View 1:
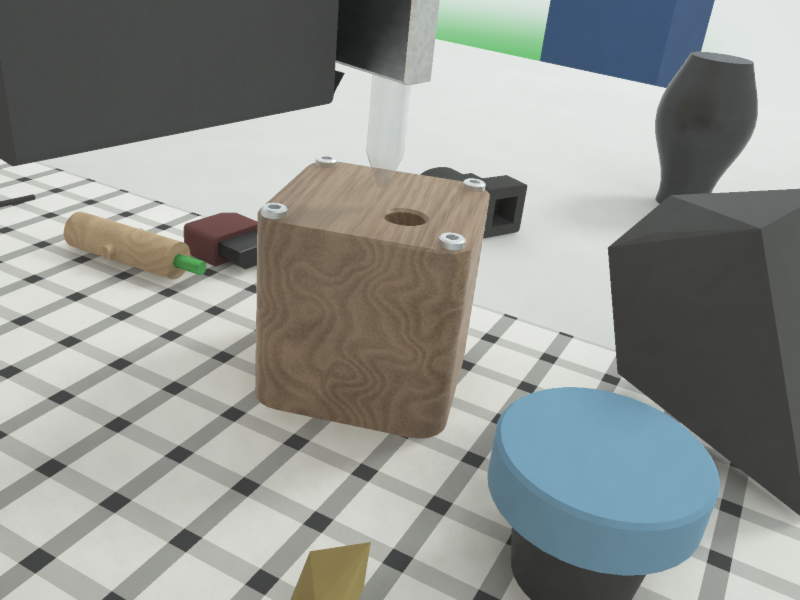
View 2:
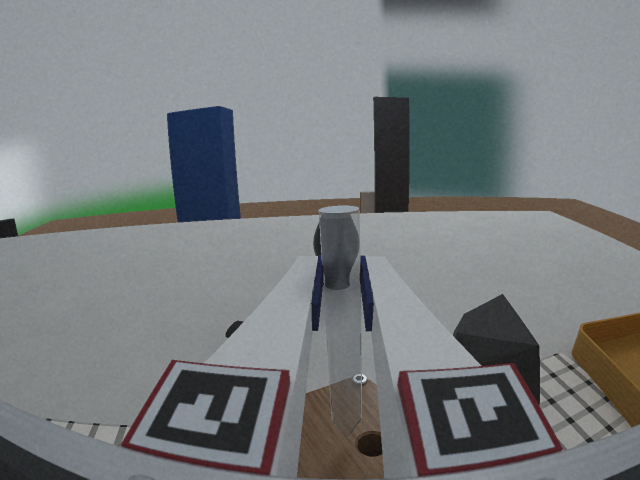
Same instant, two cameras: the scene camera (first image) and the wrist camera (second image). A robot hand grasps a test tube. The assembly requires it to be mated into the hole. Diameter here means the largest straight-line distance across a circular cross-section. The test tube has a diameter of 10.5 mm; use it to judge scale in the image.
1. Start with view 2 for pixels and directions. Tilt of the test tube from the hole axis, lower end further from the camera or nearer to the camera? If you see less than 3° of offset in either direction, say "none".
none

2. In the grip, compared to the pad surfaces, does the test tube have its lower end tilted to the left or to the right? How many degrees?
3° right

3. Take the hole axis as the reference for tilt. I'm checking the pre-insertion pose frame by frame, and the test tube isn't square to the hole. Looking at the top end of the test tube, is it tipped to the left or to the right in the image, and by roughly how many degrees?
To the left, about 2°

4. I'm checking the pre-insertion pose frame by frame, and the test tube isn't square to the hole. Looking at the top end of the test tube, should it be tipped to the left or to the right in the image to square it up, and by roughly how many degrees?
To the right, about 2°
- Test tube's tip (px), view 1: (381, 186)
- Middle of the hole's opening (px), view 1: (405, 216)
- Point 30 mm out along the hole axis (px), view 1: (416, 108)
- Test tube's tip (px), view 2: (346, 434)
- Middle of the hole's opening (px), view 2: (372, 443)
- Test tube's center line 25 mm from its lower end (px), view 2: (345, 383)
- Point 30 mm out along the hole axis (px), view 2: (377, 386)
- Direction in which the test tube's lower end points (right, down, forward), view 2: [0.06, 0.96, 0.29]
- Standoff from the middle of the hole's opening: 6 mm
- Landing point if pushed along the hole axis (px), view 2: (346, 443)
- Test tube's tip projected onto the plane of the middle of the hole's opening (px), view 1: (380, 206)

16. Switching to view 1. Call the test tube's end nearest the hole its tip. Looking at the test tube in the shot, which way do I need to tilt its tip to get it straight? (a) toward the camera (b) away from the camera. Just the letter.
b

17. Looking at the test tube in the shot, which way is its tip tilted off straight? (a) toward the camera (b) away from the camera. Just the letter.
a
